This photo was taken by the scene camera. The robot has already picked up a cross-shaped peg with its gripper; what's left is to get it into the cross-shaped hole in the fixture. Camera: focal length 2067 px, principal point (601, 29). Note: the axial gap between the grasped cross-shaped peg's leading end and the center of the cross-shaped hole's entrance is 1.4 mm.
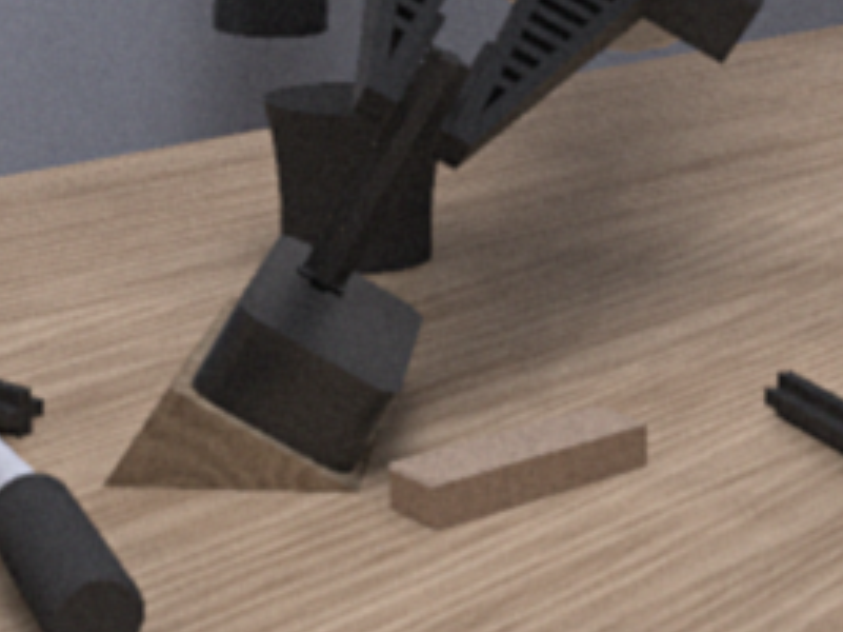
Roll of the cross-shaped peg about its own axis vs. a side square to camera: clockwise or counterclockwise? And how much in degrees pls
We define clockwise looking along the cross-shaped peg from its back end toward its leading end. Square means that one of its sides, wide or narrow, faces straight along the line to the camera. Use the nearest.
Unclear from this view: probably between 17° clockwise and 14° counterclockwise. A closer look or another angle would help.

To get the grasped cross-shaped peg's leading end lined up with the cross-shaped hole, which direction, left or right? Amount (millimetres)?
Left, 0.1 mm

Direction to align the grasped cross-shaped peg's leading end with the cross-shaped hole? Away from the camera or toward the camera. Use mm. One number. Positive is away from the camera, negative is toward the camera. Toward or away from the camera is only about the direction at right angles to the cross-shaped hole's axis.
+0.1

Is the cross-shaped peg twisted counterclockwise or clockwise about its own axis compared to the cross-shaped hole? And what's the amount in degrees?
Unclear from this view: probably between 14° clockwise and 18° counterclockwise. I'd look again from closer, or from another side.
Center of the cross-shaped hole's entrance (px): (319, 282)
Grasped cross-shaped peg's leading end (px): (323, 276)
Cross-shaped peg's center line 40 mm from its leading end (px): (429, 95)
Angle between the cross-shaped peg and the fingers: 68°
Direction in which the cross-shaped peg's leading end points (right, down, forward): [-0.51, 0.85, 0.12]
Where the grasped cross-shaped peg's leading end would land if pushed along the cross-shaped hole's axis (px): (319, 282)
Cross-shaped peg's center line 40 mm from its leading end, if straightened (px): (429, 95)
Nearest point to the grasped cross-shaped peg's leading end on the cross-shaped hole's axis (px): (323, 276)
